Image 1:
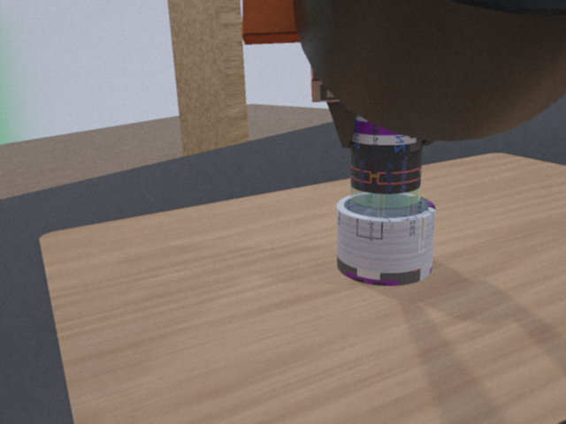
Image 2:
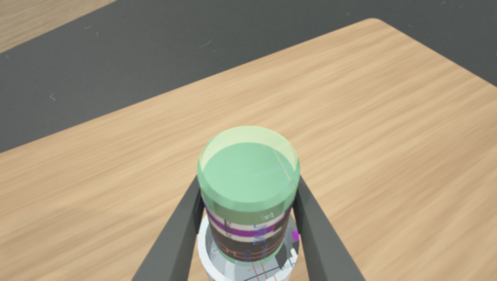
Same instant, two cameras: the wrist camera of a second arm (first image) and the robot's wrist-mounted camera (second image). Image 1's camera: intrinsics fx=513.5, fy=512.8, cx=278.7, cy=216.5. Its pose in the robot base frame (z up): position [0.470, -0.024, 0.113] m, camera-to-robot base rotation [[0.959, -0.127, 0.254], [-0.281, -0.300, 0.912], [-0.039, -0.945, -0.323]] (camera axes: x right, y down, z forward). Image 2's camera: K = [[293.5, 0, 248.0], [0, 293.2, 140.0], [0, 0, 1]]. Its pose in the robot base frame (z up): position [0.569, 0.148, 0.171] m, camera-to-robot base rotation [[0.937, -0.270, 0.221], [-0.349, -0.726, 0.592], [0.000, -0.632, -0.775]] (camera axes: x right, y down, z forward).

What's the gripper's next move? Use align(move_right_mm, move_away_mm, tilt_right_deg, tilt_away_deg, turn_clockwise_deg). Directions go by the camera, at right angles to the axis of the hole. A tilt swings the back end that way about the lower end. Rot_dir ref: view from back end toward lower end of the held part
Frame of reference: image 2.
align(0.1, -2.3, 0, 0, 0)
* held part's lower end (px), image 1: [384, 201]
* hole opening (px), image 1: [385, 204]
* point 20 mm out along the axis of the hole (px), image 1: [386, 165]
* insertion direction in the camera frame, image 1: [0.04, 0.95, 0.32]
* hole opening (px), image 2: [248, 236]
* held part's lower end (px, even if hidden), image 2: [248, 230]
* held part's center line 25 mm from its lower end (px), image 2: [248, 206]
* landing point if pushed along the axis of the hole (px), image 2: [248, 231]
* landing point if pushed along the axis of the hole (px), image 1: [384, 203]
